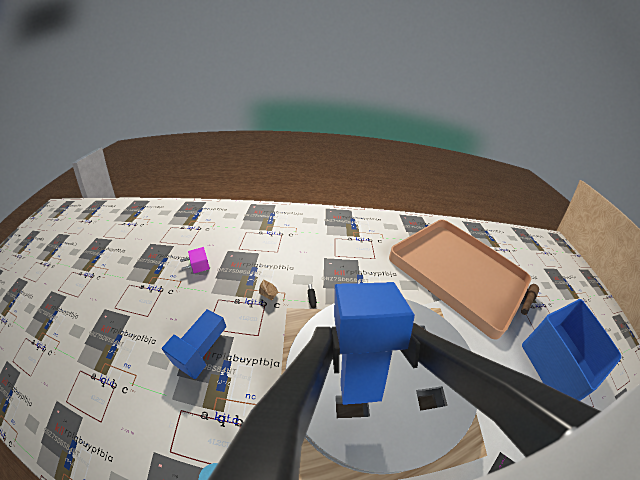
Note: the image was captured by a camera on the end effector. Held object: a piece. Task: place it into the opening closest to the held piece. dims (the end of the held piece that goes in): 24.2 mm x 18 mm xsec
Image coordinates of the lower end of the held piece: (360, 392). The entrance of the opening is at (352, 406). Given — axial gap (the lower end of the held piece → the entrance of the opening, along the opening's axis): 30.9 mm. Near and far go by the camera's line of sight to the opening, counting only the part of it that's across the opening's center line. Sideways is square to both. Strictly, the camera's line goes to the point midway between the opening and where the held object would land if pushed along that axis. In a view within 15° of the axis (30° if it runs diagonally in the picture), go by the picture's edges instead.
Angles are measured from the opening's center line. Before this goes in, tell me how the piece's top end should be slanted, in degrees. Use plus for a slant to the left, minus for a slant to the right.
-13°
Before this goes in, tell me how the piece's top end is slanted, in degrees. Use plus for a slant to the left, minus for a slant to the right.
+13°
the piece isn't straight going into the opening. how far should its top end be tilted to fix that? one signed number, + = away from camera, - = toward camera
-15°
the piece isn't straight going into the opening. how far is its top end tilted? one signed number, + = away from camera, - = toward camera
+15°
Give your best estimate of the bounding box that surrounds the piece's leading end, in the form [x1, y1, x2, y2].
[340, 381, 381, 404]
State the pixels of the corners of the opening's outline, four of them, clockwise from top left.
(335, 395), (367, 394), (370, 416), (336, 418)
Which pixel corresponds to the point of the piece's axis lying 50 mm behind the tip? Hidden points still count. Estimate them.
(368, 332)
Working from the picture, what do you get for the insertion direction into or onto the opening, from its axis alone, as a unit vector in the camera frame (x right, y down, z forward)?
[-0.06, 0.80, 0.59]
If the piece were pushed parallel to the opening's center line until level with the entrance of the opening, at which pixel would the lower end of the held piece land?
(352, 406)
